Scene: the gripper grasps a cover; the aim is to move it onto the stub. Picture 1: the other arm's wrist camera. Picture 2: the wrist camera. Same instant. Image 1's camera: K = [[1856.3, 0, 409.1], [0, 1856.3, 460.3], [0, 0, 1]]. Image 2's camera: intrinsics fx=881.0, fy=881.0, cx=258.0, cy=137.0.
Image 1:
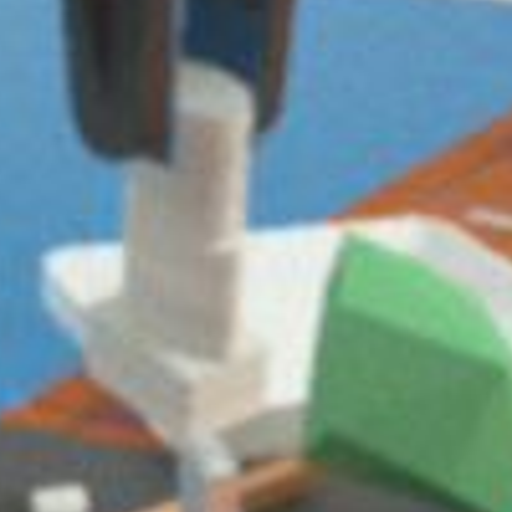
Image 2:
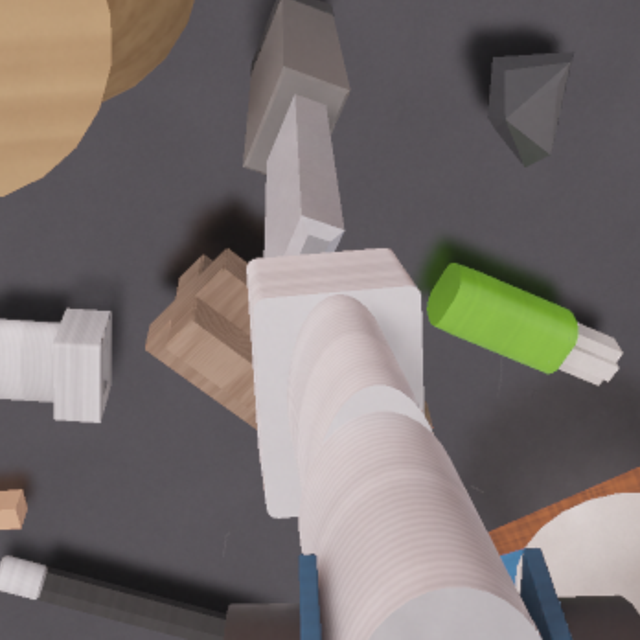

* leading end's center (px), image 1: x=175, y=390
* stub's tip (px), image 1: x=209, y=447
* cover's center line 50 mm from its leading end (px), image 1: x=191, y=100
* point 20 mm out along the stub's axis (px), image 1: x=212, y=329
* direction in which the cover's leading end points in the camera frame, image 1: [-0.12, 0.80, 0.59]
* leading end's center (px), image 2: x=325, y=353
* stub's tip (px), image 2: x=303, y=273
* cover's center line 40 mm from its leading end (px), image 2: x=404, y=591
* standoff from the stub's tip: 8.3 mm
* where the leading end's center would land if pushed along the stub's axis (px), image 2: x=322, y=313
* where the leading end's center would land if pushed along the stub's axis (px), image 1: x=174, y=438
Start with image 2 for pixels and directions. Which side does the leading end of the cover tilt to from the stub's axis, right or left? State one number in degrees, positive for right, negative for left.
-6
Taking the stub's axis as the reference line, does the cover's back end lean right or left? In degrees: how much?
right, 6°
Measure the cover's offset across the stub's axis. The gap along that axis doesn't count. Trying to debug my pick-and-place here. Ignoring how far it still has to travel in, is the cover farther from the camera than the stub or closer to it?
Farther
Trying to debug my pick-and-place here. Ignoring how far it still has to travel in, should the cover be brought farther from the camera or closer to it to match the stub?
Closer
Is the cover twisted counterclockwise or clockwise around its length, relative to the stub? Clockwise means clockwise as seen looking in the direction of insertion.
counterclockwise
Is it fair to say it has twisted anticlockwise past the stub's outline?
Yes
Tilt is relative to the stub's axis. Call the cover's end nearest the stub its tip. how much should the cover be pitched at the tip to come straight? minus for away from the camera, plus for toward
+10°
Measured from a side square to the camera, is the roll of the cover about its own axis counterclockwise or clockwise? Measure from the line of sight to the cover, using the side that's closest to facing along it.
clockwise
